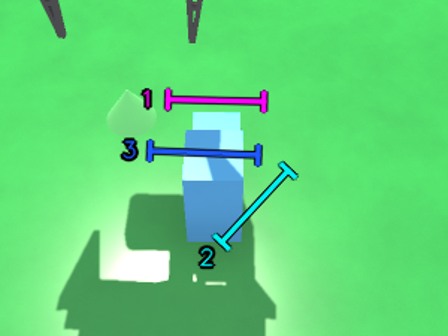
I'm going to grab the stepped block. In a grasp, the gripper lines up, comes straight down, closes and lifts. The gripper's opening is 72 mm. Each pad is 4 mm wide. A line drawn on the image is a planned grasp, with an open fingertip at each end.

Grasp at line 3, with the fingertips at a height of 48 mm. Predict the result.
It's held firmly, and lifts cleanly.
